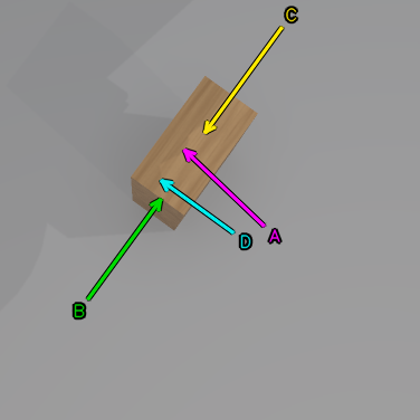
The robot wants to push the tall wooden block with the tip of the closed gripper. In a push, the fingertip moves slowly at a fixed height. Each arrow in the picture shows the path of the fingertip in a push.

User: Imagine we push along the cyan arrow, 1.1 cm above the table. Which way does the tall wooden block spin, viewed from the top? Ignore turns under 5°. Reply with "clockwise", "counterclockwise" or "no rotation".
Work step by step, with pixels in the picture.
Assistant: The push goes from (232, 232) to (162, 181).
In the picture, it goes mostly left.
The center of mass is at (187, 162). Projected to the push's height, it's at (183, 172).
The push's line passes below the center of mass.
Pushing left, below the center of mass, turns it clockwise.
Answer: clockwise
